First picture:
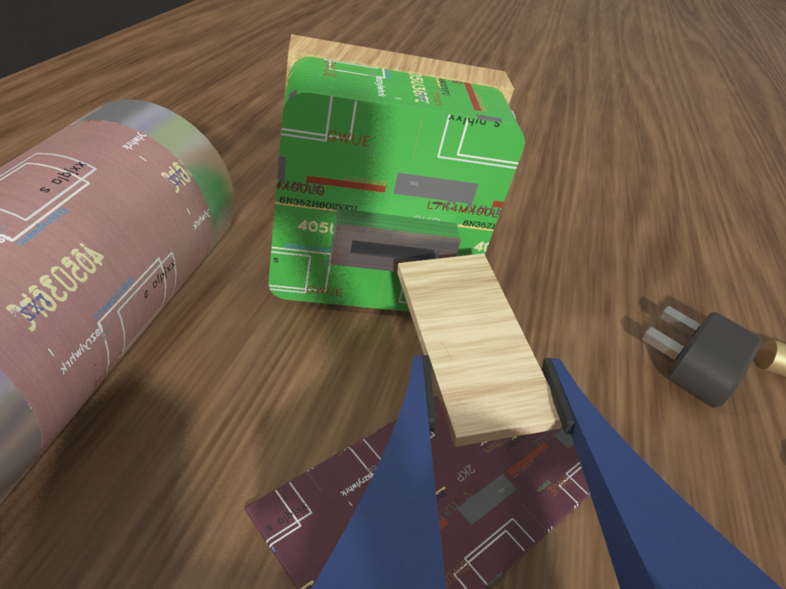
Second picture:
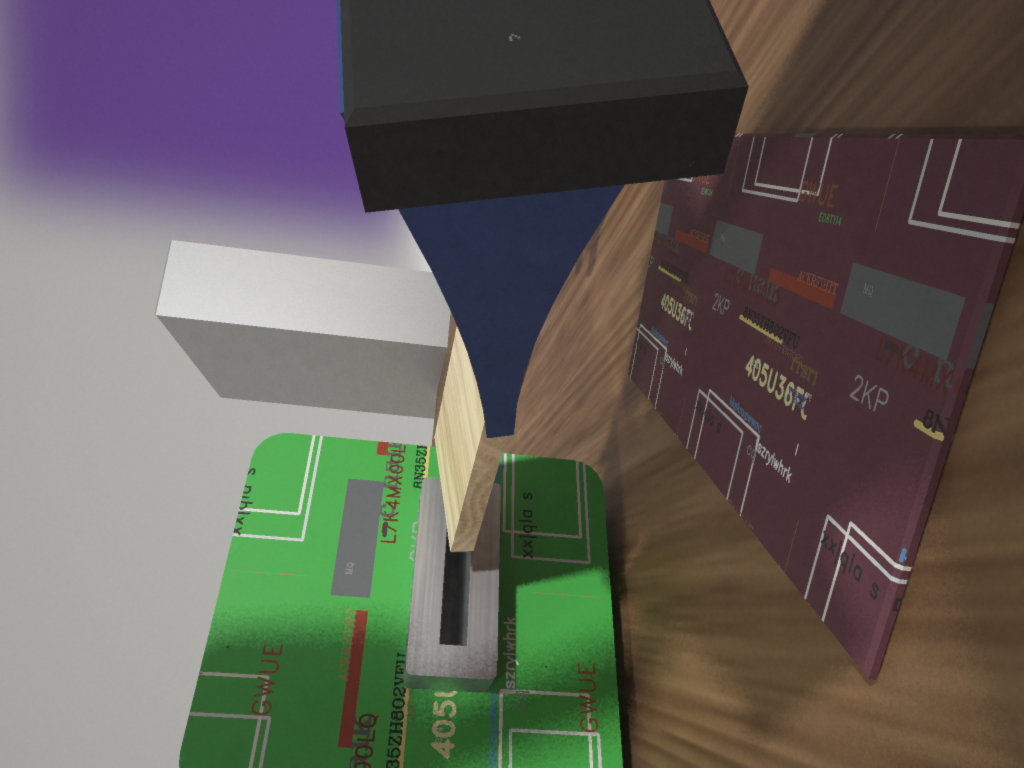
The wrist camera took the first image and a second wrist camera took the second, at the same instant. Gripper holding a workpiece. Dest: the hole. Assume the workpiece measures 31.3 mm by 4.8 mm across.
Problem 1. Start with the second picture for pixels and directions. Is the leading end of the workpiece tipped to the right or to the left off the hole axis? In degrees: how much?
0 degrees
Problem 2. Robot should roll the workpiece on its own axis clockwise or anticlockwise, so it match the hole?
clockwise
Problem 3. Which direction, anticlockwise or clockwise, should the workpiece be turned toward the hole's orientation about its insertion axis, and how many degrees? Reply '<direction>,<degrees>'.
clockwise,9
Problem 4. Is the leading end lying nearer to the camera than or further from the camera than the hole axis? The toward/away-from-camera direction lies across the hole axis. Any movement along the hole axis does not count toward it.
Further
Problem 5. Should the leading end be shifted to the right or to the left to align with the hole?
Right
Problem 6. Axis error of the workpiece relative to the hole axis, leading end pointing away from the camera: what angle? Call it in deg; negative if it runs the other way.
-9
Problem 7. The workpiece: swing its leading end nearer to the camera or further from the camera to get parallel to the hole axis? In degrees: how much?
9 degrees further
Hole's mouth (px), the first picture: [395, 251]
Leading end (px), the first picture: [440, 263]
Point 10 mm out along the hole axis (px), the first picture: [397, 269]
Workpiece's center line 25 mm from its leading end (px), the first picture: [461, 313]
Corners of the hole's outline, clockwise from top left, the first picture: [352, 240], [440, 250], [436, 262], [350, 252]
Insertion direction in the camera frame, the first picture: [-0.07, -0.65, 0.75]
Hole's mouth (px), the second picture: [457, 570]
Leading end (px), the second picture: [452, 491]
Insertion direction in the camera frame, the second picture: [-0.17, 0.60, 0.79]
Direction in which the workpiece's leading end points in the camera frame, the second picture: [-0.20, 0.71, 0.68]
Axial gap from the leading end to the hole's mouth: 7 mm
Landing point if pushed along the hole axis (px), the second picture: [449, 506]
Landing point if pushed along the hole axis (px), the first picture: [438, 250]
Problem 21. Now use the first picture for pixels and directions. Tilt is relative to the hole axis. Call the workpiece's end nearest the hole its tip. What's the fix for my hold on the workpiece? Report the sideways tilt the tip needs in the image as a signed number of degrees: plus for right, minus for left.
8°
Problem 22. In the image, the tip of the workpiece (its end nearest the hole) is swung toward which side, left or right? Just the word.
left
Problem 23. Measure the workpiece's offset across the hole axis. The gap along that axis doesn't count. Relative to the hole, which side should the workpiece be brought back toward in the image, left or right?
Left
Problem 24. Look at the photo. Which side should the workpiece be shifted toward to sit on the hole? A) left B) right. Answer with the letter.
A
